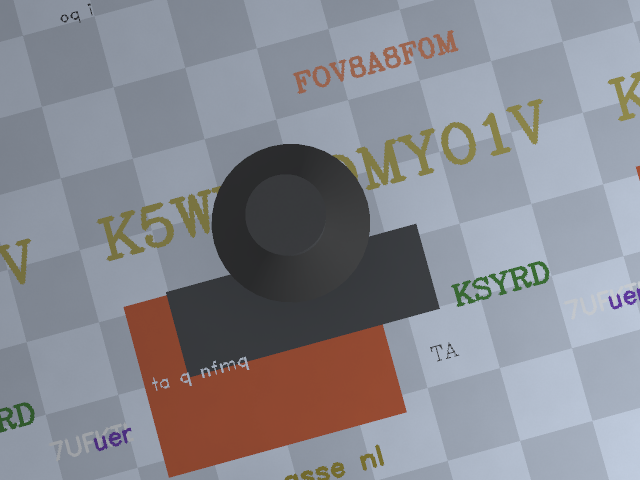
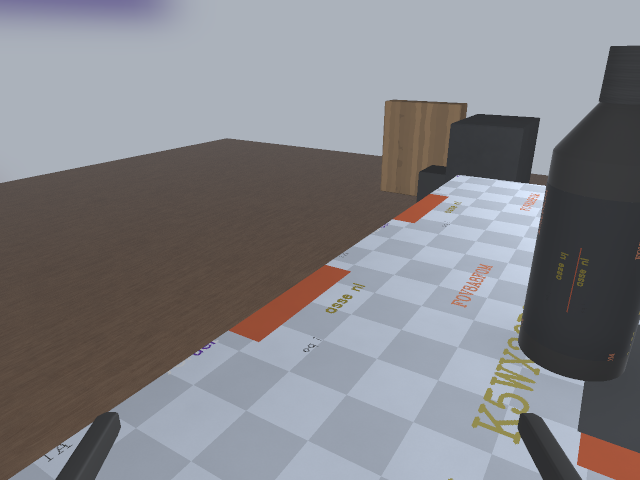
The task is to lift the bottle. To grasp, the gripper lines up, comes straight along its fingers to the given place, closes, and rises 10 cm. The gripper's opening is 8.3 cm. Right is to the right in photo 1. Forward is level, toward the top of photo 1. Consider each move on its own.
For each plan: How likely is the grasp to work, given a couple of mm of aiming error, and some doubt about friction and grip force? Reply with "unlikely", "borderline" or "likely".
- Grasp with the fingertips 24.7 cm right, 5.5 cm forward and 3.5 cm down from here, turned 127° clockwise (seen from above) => unlikely
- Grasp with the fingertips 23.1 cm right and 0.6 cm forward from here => unlikely
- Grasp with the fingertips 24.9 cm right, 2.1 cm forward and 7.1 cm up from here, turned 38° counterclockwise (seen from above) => likely
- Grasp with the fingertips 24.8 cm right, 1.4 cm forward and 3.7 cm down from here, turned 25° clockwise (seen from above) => likely
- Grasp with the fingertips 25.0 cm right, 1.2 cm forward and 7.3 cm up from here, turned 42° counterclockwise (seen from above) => unlikely
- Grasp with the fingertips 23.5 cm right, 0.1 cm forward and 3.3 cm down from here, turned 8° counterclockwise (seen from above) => unlikely
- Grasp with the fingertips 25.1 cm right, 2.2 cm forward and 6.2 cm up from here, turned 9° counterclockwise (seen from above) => likely
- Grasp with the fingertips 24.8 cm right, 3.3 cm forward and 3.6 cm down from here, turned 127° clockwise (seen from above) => borderline
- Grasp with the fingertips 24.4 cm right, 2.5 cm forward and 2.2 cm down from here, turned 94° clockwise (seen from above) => likely
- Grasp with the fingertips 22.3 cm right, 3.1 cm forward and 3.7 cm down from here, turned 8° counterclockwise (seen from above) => unlikely
